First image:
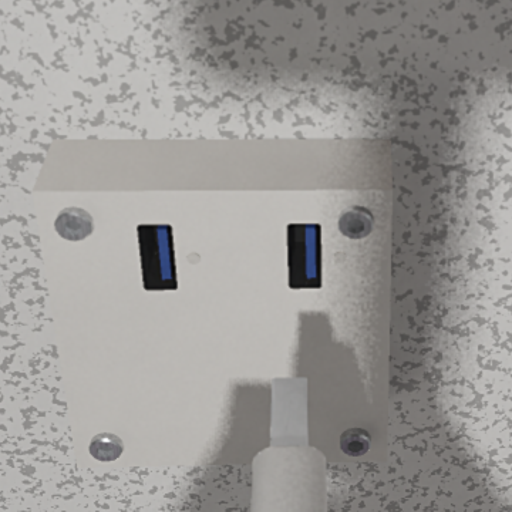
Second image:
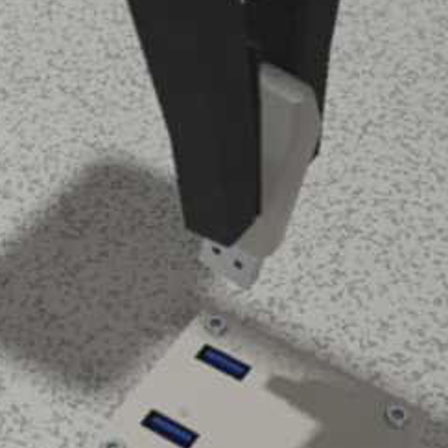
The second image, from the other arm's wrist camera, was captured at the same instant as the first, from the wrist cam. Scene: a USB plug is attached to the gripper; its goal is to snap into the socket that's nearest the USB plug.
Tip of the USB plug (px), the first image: x=288, y=406
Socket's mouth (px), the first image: x=304, y=256
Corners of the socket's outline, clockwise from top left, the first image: x=286, y=223, x=321, y=223, x=322, y=288, x=288, y=289
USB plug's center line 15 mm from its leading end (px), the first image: x=288, y=506
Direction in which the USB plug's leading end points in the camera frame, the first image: [-0.11, -0.60, 0.79]
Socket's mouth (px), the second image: x=223, y=362
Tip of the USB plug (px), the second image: x=228, y=270
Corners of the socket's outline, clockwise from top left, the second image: x=205, y=342, x=253, y=367, x=241, y=382, x=193, y=357
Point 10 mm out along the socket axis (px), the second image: x=225, y=334
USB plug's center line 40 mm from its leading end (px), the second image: x=271, y=115
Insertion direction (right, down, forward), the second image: [0.01, 0.60, 0.80]
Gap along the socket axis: 31.6 mm
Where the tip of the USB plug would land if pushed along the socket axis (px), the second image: x=219, y=364
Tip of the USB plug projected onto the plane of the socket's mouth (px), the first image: x=298, y=255

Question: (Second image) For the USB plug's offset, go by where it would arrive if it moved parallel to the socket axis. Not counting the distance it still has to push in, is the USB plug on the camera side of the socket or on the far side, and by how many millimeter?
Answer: On the camera side, 0.6 mm.

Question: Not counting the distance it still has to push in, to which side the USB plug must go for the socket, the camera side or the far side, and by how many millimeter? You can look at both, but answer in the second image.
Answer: To the far side, 0.6 mm.

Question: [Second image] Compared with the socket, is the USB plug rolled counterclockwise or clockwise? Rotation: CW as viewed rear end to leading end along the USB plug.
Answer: Clockwise

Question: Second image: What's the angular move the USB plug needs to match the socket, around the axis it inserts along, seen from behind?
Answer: 3.2 degrees counterclockwise

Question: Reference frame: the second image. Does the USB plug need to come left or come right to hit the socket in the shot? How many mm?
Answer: Right, 0.7 mm

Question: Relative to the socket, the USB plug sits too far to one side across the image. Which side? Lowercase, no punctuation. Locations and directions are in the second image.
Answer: left

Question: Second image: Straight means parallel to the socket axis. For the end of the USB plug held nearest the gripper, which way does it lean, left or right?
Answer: right

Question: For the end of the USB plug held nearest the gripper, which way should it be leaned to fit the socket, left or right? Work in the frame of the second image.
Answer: left

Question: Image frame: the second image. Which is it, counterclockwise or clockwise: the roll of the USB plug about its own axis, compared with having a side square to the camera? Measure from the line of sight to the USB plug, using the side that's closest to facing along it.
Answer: Clockwise

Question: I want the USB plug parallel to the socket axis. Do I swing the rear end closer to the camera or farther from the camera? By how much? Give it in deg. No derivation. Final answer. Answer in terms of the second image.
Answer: Farther, 0.8°

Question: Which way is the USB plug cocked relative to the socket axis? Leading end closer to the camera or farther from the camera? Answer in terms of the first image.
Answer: Closer

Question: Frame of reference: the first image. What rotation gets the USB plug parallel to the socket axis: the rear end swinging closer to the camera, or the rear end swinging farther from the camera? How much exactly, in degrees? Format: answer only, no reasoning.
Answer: Closer, 6.5°
